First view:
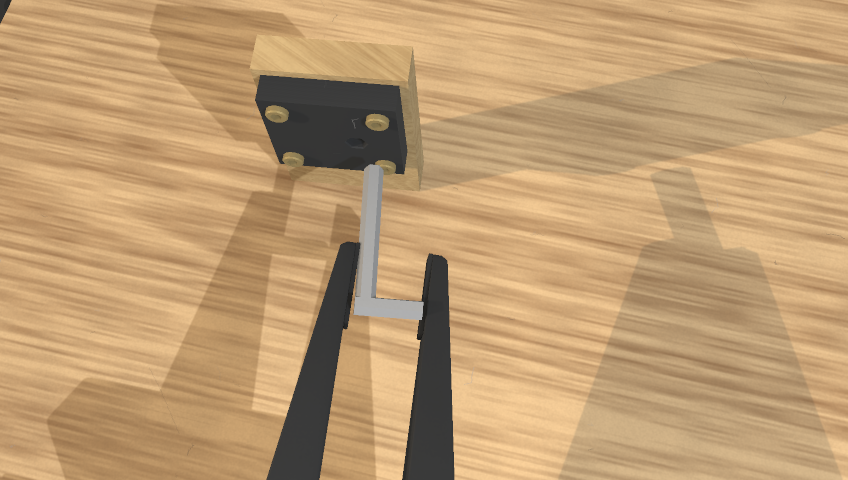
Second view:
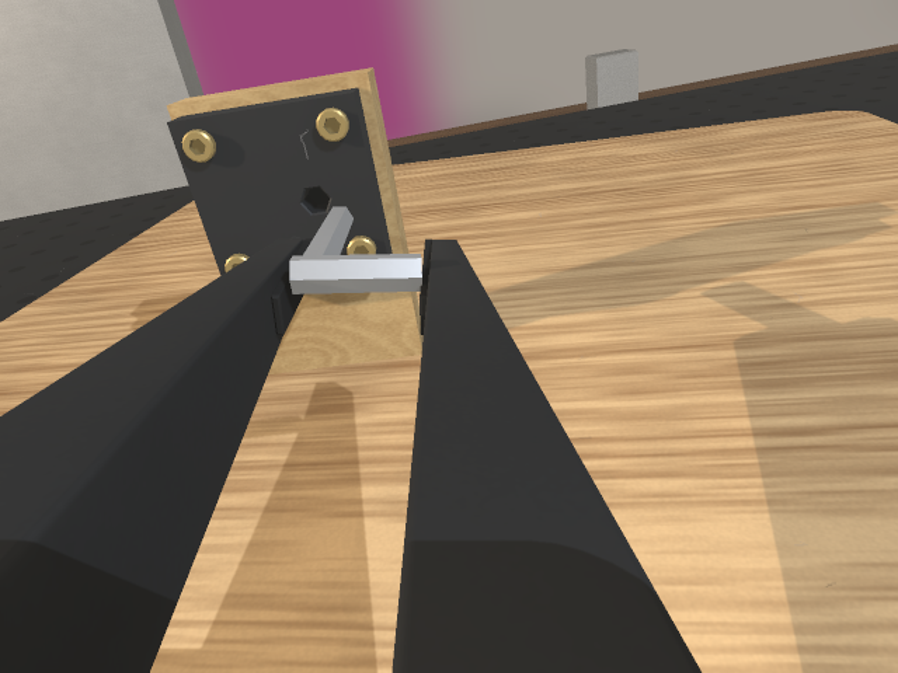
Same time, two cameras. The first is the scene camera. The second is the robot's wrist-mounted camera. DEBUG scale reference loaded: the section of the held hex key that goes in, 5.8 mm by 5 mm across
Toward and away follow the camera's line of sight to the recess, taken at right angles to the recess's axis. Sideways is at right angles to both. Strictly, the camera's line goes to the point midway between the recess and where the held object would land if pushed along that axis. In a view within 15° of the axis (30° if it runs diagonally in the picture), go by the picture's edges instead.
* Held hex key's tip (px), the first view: (374, 168)
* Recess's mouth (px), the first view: (356, 143)
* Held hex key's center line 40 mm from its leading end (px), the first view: (366, 287)
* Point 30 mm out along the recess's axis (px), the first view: (341, 234)
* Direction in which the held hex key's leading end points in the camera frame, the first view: [0.03, -0.87, 0.49]
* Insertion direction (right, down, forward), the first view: [0.12, -0.92, 0.38]
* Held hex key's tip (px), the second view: (340, 218)
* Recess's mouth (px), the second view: (315, 200)
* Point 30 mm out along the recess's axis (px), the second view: (284, 248)
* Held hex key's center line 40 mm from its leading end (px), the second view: (317, 264)
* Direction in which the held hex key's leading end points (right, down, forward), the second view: [-0.07, -0.36, 0.93]
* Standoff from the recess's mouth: 6.4 mm
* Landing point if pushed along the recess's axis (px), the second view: (344, 209)
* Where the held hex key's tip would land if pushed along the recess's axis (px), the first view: (376, 149)

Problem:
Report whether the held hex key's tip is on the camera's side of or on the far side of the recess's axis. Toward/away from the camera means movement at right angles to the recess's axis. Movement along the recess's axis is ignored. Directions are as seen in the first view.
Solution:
Far side

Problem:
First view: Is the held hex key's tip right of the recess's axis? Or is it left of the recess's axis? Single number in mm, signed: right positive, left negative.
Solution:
6.4

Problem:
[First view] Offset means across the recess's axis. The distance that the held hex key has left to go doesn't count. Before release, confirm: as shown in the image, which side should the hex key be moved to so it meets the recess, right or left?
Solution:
Left

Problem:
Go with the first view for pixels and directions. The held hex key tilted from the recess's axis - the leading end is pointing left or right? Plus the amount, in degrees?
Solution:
Left, 4°

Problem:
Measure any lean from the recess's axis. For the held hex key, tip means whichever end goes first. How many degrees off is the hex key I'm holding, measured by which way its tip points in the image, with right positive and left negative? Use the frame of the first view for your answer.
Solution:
-4°

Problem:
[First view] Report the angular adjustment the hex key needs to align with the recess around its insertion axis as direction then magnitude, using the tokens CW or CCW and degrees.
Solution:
CCW 9

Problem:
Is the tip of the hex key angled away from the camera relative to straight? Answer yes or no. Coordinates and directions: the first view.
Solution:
yes

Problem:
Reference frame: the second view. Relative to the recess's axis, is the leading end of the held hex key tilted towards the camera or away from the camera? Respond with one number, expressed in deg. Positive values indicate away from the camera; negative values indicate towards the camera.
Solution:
9

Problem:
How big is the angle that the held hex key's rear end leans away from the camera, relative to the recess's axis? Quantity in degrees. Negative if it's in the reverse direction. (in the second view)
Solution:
-9
